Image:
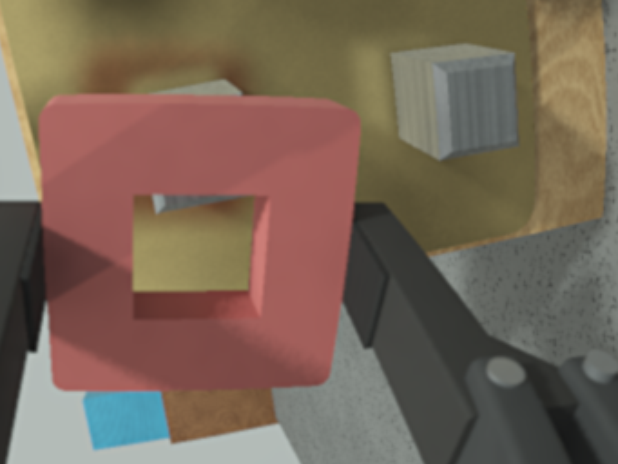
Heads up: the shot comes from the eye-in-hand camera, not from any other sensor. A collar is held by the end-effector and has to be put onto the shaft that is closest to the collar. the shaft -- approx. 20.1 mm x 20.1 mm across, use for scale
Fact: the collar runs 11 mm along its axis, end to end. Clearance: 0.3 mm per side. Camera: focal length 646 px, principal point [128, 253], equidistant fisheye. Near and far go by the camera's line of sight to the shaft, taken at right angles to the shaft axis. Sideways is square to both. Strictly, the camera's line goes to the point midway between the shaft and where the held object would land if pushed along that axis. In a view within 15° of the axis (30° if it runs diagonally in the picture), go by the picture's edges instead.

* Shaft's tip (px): [199, 156]
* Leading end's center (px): [192, 235]
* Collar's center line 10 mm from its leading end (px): [199, 256]
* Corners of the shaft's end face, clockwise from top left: [148, 122], [234, 106], [248, 189], [165, 205]
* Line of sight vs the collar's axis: 20°
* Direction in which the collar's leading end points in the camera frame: [-0.01, -0.36, 0.93]
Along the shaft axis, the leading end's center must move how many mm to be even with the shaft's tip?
Hard to tell when looking along the axis: roughly 7 to 20 mm. A look from the side would help.
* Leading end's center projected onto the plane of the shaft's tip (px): [185, 211]
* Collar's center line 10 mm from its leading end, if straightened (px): [198, 257]
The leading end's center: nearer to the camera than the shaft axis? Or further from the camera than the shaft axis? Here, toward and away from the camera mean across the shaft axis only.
Further
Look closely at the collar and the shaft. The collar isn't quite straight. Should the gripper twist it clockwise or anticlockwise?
anticlockwise
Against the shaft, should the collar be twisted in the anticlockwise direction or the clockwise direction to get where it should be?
anticlockwise
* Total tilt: 1°
